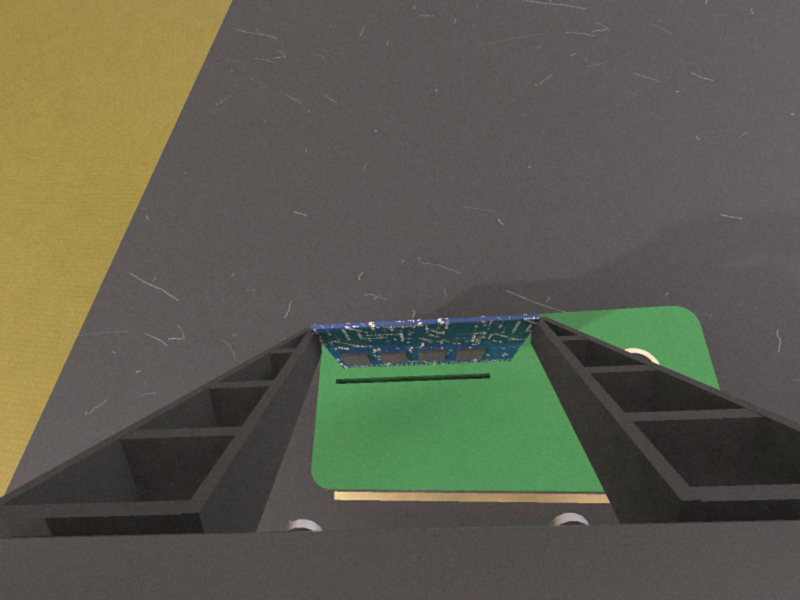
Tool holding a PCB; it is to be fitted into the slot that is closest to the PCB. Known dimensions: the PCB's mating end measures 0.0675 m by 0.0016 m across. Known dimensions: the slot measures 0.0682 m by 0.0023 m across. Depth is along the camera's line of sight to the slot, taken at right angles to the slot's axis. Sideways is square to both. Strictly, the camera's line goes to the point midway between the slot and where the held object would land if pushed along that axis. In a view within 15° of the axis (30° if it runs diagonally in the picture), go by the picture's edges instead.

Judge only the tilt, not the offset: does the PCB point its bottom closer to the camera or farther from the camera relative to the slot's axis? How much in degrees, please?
6° farther
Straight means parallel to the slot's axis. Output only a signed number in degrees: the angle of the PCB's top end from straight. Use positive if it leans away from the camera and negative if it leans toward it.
-6
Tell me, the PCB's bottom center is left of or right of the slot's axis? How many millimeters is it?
9 mm right
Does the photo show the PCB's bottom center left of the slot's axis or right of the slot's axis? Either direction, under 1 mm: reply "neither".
right
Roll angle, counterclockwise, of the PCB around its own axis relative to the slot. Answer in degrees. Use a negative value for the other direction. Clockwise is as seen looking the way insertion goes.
2
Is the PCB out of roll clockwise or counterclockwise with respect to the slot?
counterclockwise
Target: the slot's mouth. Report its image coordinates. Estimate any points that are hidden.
[410, 378]
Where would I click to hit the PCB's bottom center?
[425, 363]
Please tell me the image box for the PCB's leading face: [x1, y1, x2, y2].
[346, 357, 507, 368]
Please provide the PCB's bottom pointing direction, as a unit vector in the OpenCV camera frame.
[0.07, 0.37, 0.93]
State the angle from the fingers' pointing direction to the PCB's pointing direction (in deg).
42
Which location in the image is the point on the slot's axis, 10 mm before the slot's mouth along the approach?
[406, 372]
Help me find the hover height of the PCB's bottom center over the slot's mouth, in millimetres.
14
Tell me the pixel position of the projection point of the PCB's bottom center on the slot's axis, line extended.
[404, 369]
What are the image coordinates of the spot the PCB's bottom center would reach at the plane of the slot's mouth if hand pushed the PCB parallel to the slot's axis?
[430, 372]
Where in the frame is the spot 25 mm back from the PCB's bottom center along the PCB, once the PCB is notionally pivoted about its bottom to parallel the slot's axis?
[416, 343]
